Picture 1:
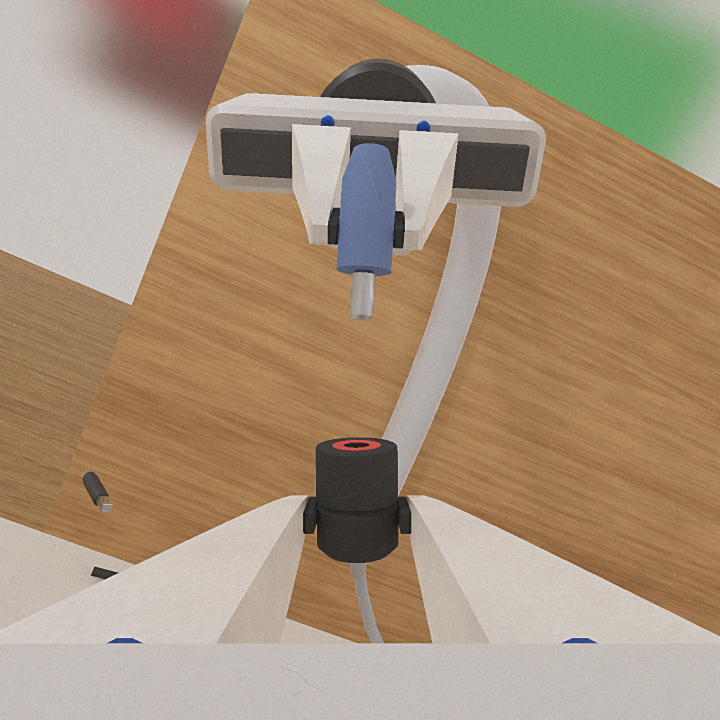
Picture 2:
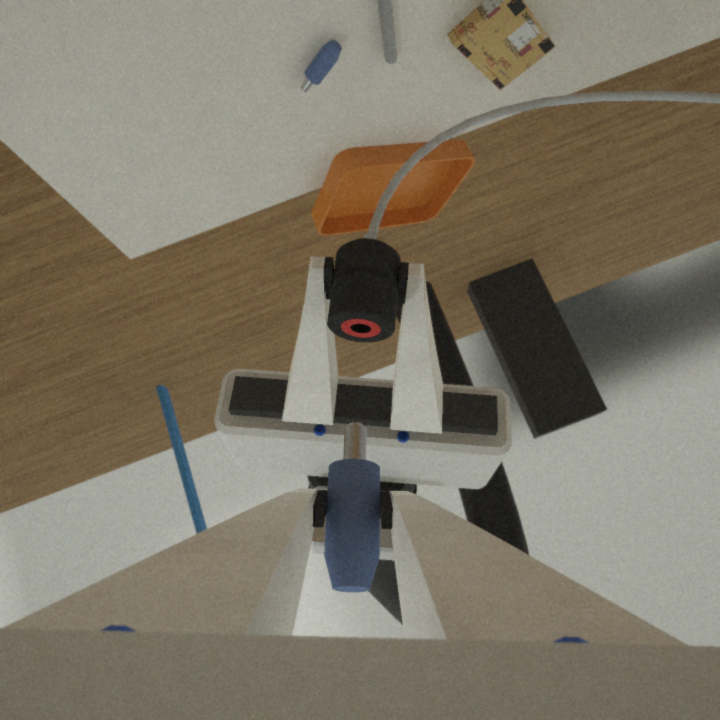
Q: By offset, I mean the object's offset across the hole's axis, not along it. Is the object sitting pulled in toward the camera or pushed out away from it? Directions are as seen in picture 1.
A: Pushed out away from the camera, 2.0 mm.
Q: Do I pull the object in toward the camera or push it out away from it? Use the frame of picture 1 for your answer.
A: Pull it in toward the camera, 2.0 mm.
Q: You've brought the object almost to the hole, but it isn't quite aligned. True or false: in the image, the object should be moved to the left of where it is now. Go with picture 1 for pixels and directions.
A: True
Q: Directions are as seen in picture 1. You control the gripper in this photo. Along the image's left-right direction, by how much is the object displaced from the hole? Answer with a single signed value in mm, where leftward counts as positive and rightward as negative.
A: -1.3 mm
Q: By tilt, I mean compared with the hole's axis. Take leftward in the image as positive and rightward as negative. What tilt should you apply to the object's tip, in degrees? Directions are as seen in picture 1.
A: -4°
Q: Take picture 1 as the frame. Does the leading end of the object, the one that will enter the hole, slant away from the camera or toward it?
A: toward
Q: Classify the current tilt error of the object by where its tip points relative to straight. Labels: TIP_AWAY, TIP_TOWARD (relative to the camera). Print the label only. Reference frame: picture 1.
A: TIP_TOWARD
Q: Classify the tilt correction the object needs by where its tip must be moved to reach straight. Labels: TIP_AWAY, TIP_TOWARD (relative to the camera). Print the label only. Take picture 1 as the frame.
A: TIP_AWAY
